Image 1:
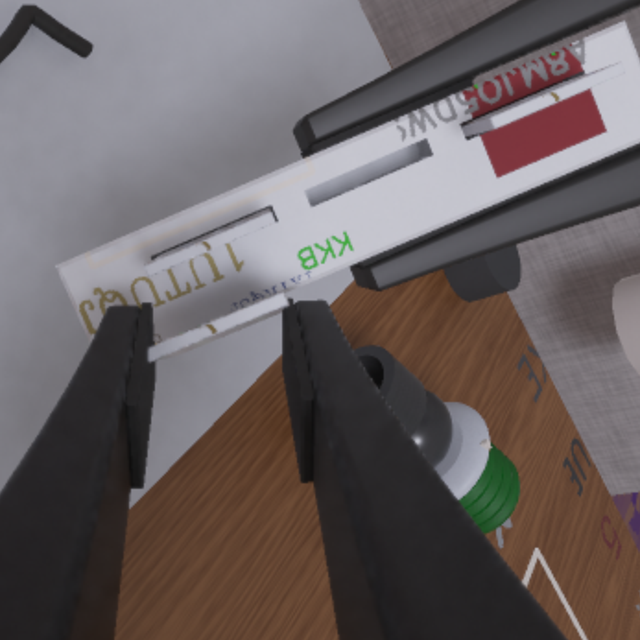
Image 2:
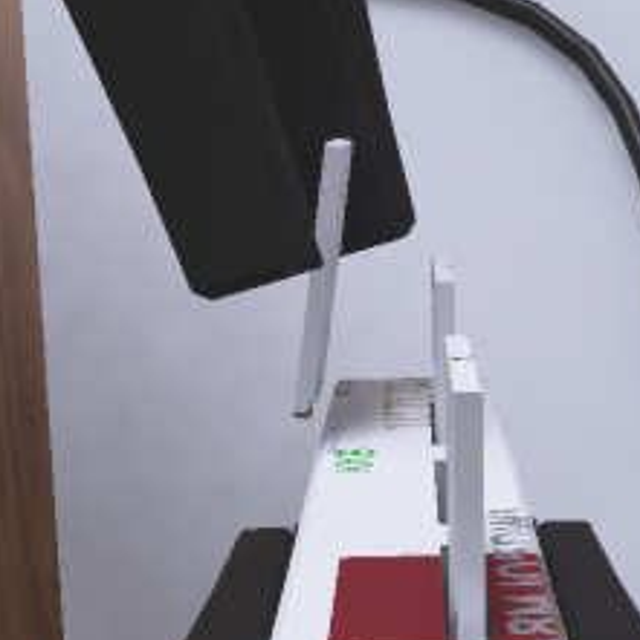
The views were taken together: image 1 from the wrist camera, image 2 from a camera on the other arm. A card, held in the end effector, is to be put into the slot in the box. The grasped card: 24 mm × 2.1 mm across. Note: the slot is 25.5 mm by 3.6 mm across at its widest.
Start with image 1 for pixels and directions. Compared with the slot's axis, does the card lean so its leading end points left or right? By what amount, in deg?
4° right

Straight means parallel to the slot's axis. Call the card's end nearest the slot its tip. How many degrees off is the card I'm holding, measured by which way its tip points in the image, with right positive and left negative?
4°

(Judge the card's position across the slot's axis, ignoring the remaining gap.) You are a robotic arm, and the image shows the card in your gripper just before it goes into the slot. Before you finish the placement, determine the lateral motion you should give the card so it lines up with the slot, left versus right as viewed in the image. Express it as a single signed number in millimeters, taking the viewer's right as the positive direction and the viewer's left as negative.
+26.0 mm

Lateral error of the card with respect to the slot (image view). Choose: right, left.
Left

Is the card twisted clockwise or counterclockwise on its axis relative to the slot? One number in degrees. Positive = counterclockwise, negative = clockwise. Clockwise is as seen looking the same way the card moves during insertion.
0

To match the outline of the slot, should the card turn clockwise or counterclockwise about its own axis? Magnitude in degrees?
0°

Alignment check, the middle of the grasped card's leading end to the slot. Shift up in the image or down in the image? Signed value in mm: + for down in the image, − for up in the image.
-29.4

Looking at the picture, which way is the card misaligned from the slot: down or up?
Down

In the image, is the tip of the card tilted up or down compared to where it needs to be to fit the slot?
down

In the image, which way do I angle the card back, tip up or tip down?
Tip up

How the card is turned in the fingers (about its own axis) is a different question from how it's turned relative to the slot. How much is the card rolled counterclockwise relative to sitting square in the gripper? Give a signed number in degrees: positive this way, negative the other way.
21
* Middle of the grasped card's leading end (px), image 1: [233, 326]
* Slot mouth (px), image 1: [368, 172]
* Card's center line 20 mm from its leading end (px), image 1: [222, 327]
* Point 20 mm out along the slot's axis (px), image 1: [383, 170]
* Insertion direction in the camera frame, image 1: [0.00, -0.10, 1.00]
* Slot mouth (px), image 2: [452, 488]
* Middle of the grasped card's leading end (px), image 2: [309, 399]
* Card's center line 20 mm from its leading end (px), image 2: [328, 240]
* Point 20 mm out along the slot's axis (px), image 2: [449, 295]
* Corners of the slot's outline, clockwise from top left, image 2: [433, 459], [465, 458], [476, 523], [438, 524]
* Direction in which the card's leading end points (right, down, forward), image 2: [-0.15, 0.96, 0.23]
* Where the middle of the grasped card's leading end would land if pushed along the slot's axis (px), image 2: [310, 419]
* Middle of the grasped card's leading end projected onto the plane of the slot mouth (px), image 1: [233, 324]
